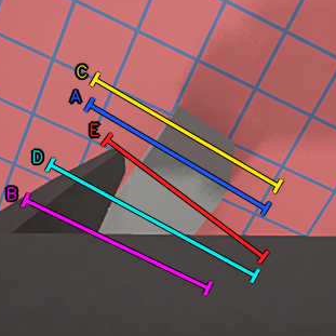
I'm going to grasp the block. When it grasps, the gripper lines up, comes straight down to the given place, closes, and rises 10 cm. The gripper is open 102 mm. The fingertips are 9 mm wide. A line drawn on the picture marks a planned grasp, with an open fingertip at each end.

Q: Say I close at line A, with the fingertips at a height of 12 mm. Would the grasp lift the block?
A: Yes.
